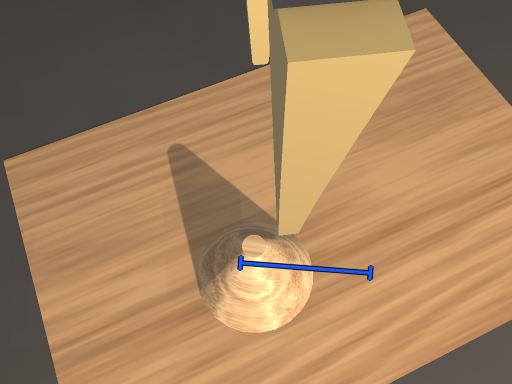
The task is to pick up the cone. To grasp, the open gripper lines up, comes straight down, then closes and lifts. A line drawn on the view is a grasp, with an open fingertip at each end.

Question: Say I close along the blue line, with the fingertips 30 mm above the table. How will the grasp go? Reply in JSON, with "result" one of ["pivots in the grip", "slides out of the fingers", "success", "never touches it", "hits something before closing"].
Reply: {"result": "hits something before closing"}
